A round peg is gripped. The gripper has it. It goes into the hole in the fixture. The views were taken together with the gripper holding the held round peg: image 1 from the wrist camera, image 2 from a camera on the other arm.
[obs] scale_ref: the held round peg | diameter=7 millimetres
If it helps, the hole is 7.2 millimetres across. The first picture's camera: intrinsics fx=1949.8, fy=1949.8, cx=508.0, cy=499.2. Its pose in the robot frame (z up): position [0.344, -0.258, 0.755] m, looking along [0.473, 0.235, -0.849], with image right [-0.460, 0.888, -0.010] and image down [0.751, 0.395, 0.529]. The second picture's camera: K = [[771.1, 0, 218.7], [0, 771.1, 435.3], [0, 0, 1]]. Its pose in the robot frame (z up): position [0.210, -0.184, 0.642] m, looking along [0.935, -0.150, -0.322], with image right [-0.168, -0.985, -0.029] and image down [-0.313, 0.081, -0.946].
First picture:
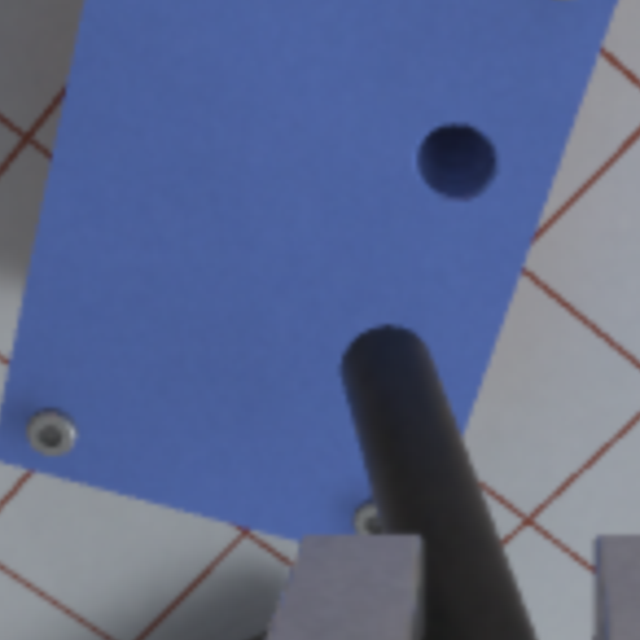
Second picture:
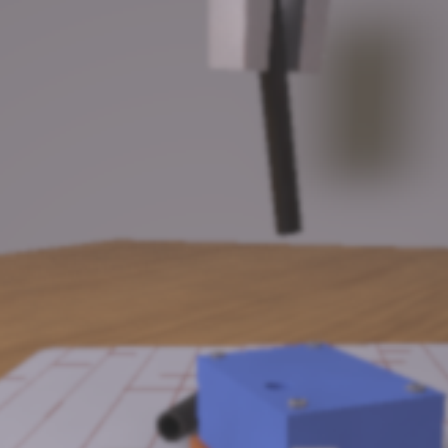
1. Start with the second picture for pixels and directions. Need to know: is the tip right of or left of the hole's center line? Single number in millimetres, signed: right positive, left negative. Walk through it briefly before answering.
Tip at (289, 231), hole at (278, 385)
Gap along the axis ≈ 40.3 mm
Pushed straight in, it lands at (289, 383)
Its miss has a component of 10.3 px right
Scale that way ≈ 3.67 px/mm
Offset = 10.3 / 3.67 = 2.8 mm
Final answer: 2.8
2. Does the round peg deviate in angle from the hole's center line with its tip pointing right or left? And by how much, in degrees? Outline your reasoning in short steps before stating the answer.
Tip at (289, 231)
30 mm back along its center line: (276, 107)
If it were straight, that would be at (289, 105)
The difference has a component of 12.7 px left
At about 4.14 px/mm, that's 12.7 / 4.14 = 3.1 mm
Its rear end leans asin(3.1 / 30) = 6° that way, so its tip points right
Final answer: right, 6°
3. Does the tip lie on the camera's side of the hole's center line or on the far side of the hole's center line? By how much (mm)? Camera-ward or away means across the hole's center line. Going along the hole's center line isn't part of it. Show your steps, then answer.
The second picture: tip at (289, 231), hole at (278, 385)
The first picture: tip at (386, 368), hole at (455, 162)
Let g be the gap along the axis, d the offset away from the second picture's camera, and s the offset to the right in the second picture
s ≈ 2.8 mm
In the second picture it looks 39.6 mm out along the axis: 0.97 g + 0.26 d = 39.6
In the first picture it looks 15.6 mm out along the axis: 0.38 g + 0.75 d - 0.55 s = 15.6
Solving: g = 40.2 mm, d = 2.5 mm
Final answer: far side, 2.5 mm
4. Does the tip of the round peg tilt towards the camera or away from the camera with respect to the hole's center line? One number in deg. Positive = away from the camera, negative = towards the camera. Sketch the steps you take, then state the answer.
If it were straight, the round peg would be seen about 86° from end-on
It's seen about 76° from end-on
Its rear end leans 86 - 76 = 10° towards the camera, so its tip points away from the camera
Final answer: 10
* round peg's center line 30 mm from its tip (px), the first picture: (450, 567)
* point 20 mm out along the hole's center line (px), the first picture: (447, 253)
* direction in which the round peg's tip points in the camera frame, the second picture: [0.14, 0.87, 0.47]
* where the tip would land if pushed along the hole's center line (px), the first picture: (414, 162)
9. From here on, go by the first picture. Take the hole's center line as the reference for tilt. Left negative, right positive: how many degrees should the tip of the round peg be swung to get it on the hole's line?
11°
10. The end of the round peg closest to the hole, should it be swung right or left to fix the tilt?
It should be swung right.
